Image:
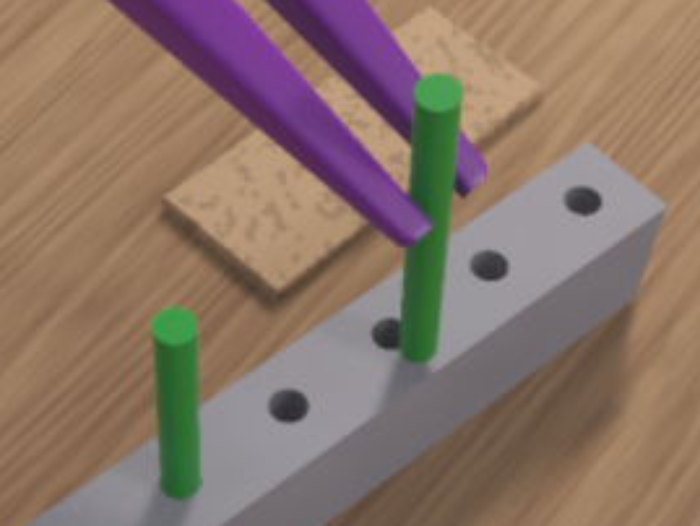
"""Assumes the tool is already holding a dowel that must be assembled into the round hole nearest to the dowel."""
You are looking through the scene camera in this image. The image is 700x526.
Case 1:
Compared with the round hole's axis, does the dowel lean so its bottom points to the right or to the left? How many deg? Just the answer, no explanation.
Right, 3 degrees
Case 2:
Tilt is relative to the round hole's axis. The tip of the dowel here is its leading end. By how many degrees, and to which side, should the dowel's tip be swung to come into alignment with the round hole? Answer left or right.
3 degrees, left
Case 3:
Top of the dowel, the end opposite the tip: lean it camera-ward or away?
Away
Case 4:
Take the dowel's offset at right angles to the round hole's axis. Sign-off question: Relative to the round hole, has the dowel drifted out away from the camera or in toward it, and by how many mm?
In toward the camera, 4.0 mm
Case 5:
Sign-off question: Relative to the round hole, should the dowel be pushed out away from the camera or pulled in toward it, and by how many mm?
Out away from the camera, 4.0 mm
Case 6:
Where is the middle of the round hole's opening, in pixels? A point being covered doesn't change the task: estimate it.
(391, 334)
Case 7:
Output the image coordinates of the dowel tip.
(418, 346)
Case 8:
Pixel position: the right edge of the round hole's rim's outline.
(411, 337)
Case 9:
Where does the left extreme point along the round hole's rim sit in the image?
(371, 331)
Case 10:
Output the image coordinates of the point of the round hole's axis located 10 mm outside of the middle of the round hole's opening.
(396, 301)
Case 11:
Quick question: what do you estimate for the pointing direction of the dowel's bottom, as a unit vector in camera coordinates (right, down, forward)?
[0.07, 0.43, 0.90]
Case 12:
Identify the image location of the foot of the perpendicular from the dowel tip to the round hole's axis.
(392, 325)
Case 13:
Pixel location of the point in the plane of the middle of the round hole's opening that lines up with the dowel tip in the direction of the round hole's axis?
(416, 355)
